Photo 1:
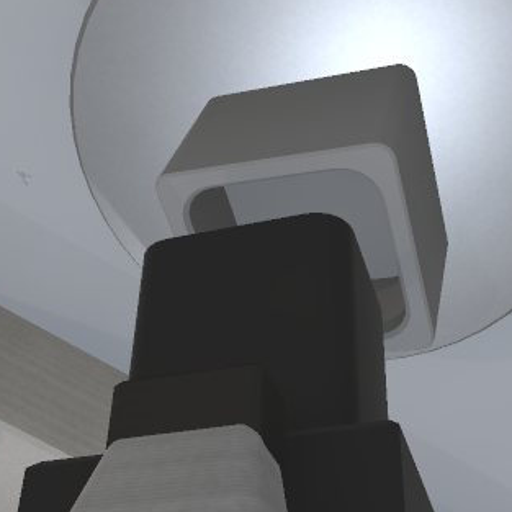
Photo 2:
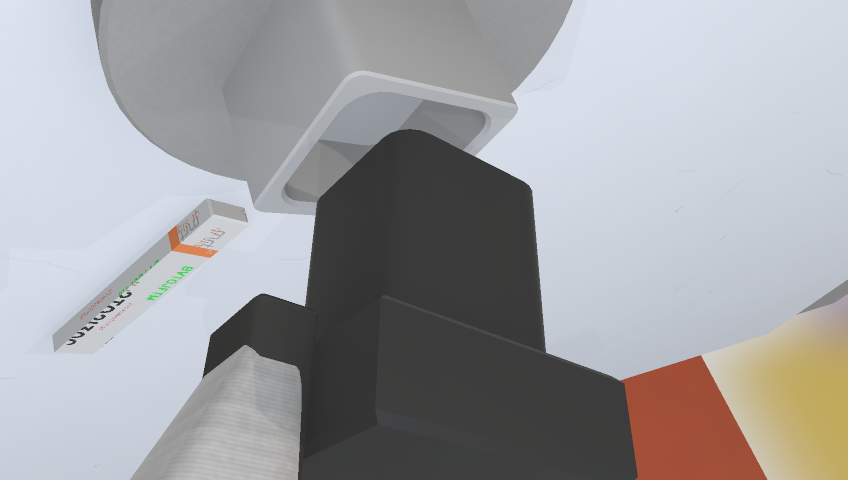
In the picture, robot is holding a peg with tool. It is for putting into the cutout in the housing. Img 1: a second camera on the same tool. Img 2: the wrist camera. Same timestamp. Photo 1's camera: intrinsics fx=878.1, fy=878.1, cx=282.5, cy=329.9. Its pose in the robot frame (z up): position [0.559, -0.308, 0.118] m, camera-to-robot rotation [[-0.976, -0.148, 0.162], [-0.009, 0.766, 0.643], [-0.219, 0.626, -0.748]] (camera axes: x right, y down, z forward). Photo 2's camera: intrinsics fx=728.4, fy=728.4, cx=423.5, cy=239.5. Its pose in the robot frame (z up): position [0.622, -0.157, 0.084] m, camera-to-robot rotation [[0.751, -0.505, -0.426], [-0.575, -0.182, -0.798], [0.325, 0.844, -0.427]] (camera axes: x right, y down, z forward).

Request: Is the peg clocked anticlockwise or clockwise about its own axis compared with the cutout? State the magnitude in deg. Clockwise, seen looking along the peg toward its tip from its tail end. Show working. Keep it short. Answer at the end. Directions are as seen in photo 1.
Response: Across its tip, its midline runs from [173, 305] to [368, 273]
Matched to the cutout, that would run from [173, 306] to [368, 272]
So it's rolled about 1° clockwise
=> clockwise, 1°
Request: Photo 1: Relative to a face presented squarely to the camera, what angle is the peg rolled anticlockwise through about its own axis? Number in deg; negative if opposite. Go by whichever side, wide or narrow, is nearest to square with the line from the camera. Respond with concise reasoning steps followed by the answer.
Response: Across its tip, its midline runs from [173, 305] to [368, 273]
Square to the camera, that would run from [165, 287] to [370, 292]
So it's rolled about 18° anticlockwise
=> 18
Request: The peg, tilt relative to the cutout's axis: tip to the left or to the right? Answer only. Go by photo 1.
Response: left
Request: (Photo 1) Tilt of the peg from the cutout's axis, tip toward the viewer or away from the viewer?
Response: toward
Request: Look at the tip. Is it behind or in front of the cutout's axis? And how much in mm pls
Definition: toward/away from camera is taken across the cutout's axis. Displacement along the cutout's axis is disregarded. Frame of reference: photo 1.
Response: in front, 1.4 mm
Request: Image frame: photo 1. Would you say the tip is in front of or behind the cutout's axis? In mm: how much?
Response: in front, 1.4 mm
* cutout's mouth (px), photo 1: [297, 266]
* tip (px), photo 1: [268, 289]
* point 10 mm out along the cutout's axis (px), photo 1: [281, 312]
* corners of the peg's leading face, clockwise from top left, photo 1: [131, 245], [344, 206], [388, 329], [207, 355]
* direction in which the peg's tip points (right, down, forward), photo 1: [0.01, -0.84, 0.55]
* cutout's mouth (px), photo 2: [387, 160]
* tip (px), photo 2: [423, 201]
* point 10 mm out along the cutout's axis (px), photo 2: [408, 214]
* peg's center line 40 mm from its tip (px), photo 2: [418, 474]
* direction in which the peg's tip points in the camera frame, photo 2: [0.01, -0.84, 0.55]
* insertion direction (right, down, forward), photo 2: [-0.33, -0.84, 0.43]
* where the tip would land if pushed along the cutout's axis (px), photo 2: [405, 156]
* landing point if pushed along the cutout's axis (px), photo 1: [282, 252]
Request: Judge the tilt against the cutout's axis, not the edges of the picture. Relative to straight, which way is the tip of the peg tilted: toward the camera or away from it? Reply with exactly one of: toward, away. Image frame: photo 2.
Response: away
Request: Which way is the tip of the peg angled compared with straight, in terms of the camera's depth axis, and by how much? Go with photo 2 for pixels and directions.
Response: Away from the camera, 10°
